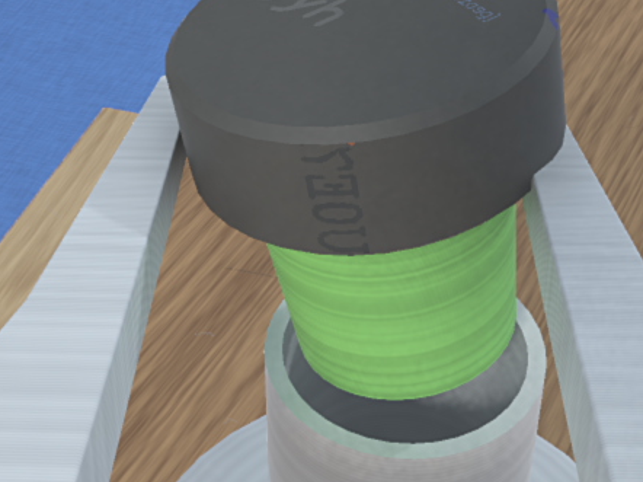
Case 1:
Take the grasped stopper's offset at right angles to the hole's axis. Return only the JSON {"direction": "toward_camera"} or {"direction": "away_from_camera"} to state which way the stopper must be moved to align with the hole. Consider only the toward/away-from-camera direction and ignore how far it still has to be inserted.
{"direction": "toward_camera"}
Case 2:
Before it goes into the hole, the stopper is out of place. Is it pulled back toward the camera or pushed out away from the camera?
Pushed out
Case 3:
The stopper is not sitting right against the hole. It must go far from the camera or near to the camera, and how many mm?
Near to the camera, by 1.1 mm.
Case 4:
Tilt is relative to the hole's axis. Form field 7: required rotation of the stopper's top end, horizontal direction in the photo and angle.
Right, 9°
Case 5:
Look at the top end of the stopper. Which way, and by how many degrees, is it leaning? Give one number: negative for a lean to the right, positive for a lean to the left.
+9°
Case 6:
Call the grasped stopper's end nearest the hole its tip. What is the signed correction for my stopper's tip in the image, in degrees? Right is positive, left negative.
-9°
